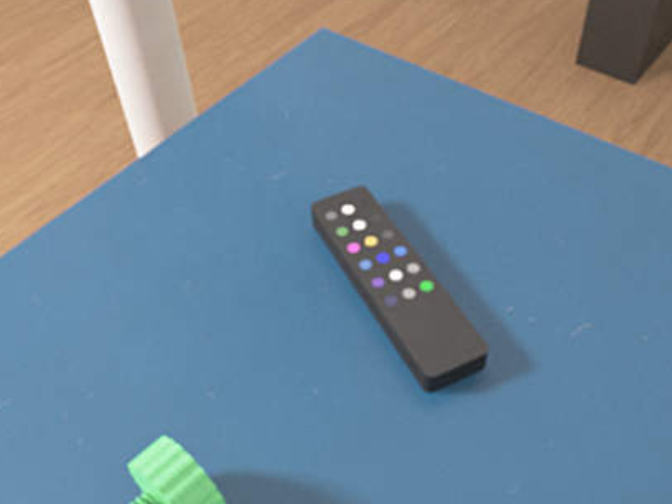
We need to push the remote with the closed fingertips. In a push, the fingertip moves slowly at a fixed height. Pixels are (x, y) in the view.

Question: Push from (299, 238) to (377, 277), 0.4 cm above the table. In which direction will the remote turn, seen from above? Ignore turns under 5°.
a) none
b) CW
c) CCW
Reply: b
